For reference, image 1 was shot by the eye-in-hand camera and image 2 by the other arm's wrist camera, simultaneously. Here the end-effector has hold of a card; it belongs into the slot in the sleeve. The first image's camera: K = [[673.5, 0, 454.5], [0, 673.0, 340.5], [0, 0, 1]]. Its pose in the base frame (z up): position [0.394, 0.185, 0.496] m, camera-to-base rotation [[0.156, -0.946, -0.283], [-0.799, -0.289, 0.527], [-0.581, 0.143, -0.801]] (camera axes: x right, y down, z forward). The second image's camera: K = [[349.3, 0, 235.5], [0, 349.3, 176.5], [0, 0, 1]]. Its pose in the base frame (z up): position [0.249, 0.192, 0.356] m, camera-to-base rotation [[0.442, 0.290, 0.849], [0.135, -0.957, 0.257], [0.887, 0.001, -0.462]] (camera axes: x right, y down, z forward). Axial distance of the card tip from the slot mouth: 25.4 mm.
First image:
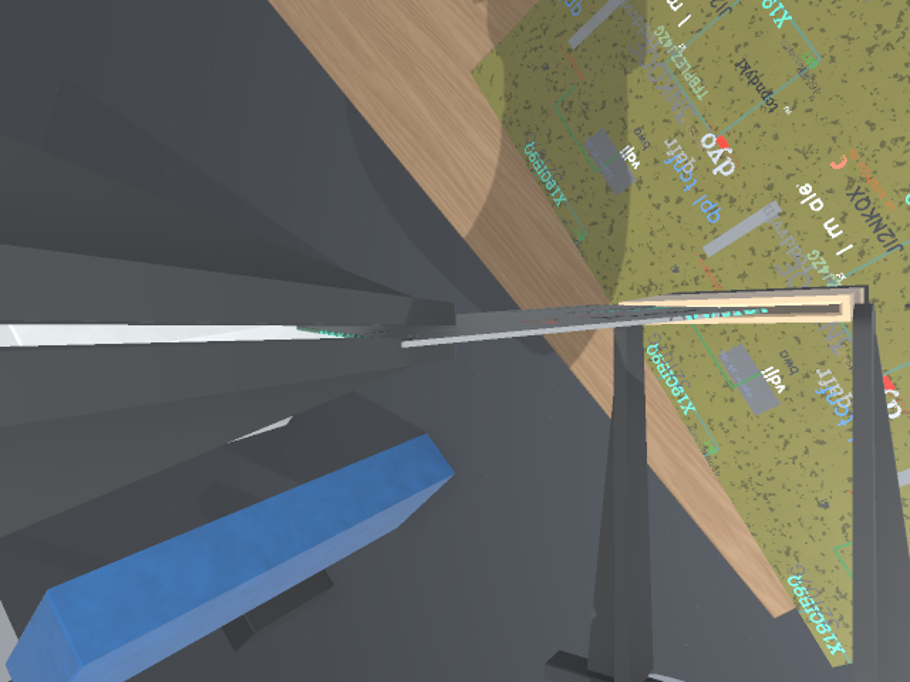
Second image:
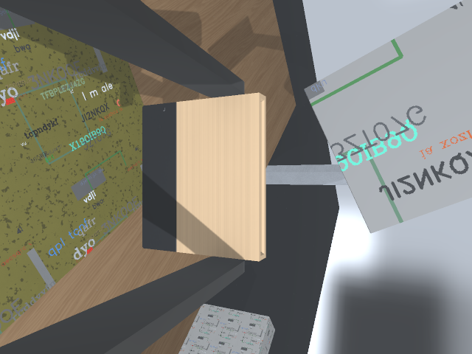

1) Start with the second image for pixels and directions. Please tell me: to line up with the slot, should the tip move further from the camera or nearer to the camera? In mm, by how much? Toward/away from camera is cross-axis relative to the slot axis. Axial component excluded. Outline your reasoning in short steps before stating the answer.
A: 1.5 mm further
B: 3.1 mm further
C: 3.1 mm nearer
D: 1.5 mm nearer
The second image: tip at (335, 158), slot at (262, 176)
The first image: tip at (669, 307), slot at (723, 311)
Let g be the gap along the axis, d the offset away from the second image's camera, and s the offset downward in the second image
s ≈ -6.2 mm
In the second image it looks 24.8 mm out along the axis: 0.93 g + 0.37 d + 0.01 s = 24.8
In the first image it looks -4.6 mm across the axis (down is positive): -0.97 d + 0.25 s = -4.6
Solving: g = 25.5 mm, d = 3.1 mm
Answer: C

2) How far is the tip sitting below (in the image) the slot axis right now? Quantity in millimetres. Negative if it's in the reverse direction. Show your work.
Tip at (335, 158), slot at (262, 176)
Gap along the axis ≈ 25.4 mm
Pushed straight in, it lands at (265, 160)
Its miss has a component of 16.9 px toward the top of the picture
Scale that way ≈ 2.73 px/mm
Offset = 16.9 / 2.73 = 6.2 mm
Answer: -6.2

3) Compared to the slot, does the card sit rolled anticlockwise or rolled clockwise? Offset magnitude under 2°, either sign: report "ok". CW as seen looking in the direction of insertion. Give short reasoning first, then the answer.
Across its tip, its midline runs from (305, 93) to (368, 229)
Matched to the slot, that would run from (305, 92) to (368, 229)
So it's rolled about 1° clockwise
Answer: ok

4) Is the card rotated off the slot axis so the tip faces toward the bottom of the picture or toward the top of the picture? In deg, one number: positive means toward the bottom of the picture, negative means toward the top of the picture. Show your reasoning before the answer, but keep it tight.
Tip at (335, 158)
30 mm back along its center line: (427, 116)
If it were straight, that would be at (437, 156)
The difference has a component of 40.4 px toward the top of the picture
At about 3.3 px/mm, that's 40.4 / 3.3 = 12.2 mm
Its back end leans asin(12.2 / 30) = 24° that way, so its tip points toward the bottom of the picture
Answer: 24

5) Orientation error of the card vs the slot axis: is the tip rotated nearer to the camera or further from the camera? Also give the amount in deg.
2° nearer

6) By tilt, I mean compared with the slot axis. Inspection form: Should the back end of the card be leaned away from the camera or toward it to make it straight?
The back end should be leaned 2° toward the camera.

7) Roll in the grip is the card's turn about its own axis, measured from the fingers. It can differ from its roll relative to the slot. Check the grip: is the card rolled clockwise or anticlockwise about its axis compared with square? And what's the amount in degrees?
3° clockwise
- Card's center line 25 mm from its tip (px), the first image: (592, 314)
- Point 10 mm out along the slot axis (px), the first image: (713, 314)
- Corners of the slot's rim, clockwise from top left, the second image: (261, 101), (263, 102), (263, 251), (261, 252)
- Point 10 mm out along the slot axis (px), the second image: (289, 176)
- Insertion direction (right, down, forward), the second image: [-0.90, 0.00, 0.44]
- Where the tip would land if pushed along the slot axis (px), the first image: (699, 301)

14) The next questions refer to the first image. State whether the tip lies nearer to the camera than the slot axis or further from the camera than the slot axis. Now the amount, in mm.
5.4 mm further

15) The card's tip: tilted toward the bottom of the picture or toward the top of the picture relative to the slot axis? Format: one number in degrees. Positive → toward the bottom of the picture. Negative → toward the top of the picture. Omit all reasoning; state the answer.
7

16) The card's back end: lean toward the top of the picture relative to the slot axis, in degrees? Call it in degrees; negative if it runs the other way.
7

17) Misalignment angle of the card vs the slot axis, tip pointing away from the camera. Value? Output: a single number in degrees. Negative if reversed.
-23

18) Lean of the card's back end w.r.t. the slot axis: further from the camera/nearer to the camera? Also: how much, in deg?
23° further
